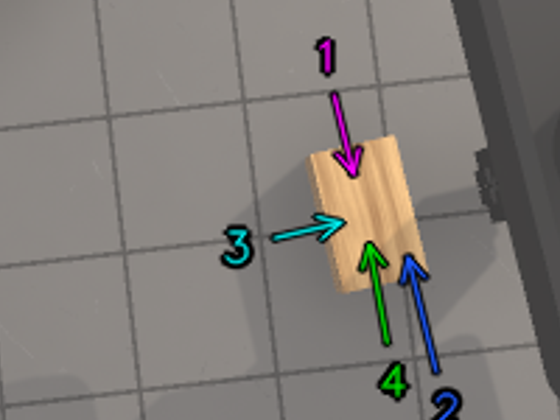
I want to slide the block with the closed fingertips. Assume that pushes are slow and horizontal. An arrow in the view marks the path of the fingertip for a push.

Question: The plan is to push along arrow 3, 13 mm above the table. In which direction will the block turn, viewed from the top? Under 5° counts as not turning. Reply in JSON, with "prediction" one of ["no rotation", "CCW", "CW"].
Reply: {"prediction": "no rotation"}
